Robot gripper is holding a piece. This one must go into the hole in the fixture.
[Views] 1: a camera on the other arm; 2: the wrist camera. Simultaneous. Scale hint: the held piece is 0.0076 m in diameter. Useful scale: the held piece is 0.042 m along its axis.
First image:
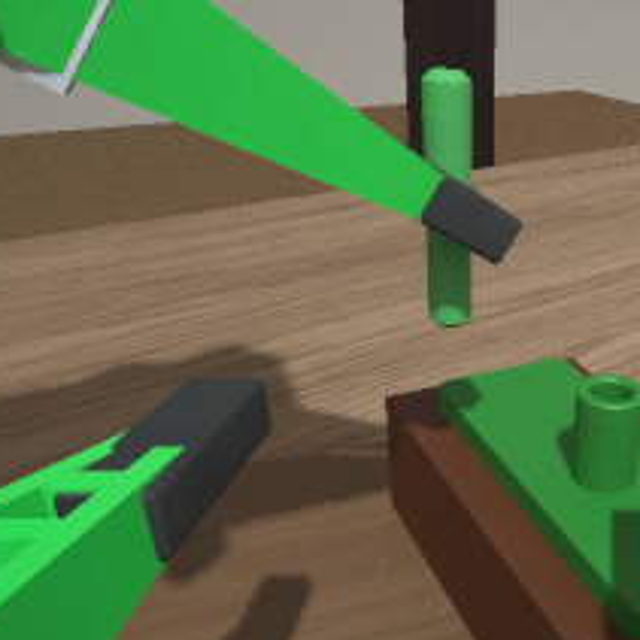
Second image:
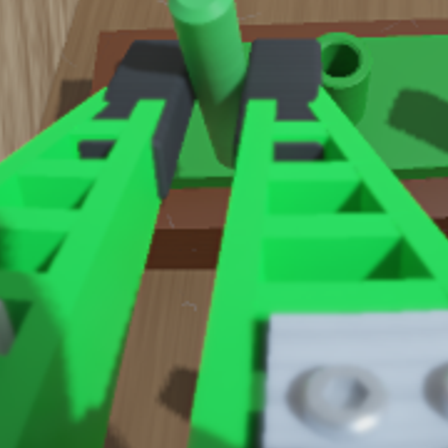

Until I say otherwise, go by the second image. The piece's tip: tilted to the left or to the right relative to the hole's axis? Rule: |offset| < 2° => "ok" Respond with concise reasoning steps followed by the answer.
Tip at (237, 151)
30 mm back along its center line: (212, 48)
If it were straight, that would be at (217, 50)
The difference has a component of 4.7 px to the left
At about 7.81 px/mm, that's 4.7 / 7.81 = 0.6 mm
Its top leans asin(0.6 / 30) = 1° that way, so its tip points to the right
Answer: ok

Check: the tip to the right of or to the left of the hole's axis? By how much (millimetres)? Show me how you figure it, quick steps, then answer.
Tip at (237, 151), hole at (338, 58)
Gap along the axis ≈ 10.0 mm
Pushed straight in, it lands at (243, 175)
Its miss has a component of 101.1 px to the left
Scale that way ≈ 5.46 px/mm
Offset = 101.1 / 5.46 = 18.5 mm
Answer: Left, 18.5 mm

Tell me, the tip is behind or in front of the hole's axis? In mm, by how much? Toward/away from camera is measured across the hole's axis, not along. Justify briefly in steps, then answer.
The second image: tip at (237, 151), hole at (338, 58)
The first image: tip at (450, 321), hole at (611, 389)
Let g be the gap along the axis, d the offset away from the second image's camera, and s the offset to the right in the second image
s ≈ -18.5 mm
In the second image it looks -16.1 mm out along the axis: 0.54 g + 0.84 d + 0.11 s = -16.1
In the first image it looks 9.4 mm out along the axis: 0.88 g + 0.28 d - 0.39 s = 9.4
Solving: g = 9.8 mm, d = -23.1 mm
Answer: In front, 23.1 mm
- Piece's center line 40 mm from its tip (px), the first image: (446, 83)
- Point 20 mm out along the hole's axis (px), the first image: (621, 287)
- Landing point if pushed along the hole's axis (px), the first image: (451, 371)

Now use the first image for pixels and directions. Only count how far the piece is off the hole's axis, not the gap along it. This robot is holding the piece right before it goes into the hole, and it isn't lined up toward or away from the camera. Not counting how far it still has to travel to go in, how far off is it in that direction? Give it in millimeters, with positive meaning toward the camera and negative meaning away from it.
-4.7 mm

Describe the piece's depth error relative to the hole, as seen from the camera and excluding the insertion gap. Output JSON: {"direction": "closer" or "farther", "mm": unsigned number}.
{"direction": "farther", "mm": 4.7}

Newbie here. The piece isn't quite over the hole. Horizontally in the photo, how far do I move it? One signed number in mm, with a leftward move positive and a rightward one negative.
-29.4 mm

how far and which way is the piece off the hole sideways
29.4 mm left
